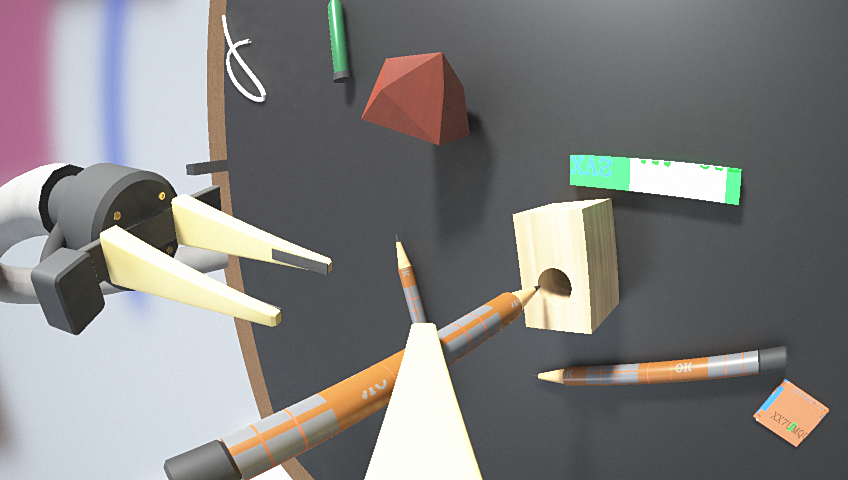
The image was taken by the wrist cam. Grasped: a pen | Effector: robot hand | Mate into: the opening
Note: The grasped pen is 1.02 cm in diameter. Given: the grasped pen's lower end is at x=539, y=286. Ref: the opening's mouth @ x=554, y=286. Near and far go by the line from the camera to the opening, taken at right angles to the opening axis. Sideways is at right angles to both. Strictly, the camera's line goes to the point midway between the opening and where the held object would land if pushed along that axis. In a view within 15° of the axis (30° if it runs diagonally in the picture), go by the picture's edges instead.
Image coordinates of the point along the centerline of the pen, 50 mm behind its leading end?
x=465, y=334

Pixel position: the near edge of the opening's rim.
x=568, y=277

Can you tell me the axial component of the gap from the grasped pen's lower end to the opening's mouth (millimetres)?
3 mm

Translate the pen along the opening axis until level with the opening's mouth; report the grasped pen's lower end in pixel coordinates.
x=543, y=283

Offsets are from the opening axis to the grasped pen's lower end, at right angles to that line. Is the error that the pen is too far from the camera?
Yes

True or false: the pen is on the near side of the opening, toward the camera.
False

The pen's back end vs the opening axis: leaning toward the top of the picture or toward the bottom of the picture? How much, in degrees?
down, 1°

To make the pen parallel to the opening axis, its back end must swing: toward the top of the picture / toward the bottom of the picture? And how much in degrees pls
up, 1°

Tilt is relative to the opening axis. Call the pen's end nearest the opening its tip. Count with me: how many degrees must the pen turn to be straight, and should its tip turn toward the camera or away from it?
2 degrees, toward the camera.
